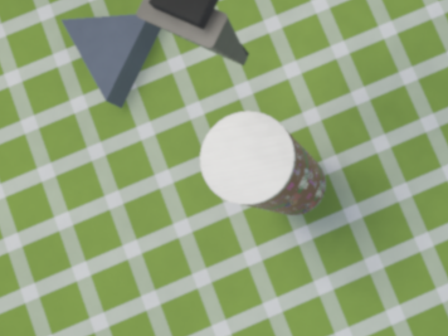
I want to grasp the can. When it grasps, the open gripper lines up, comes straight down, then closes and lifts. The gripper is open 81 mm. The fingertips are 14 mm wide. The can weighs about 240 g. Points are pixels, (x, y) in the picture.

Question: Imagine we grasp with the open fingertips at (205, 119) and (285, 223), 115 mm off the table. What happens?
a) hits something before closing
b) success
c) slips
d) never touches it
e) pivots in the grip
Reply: b
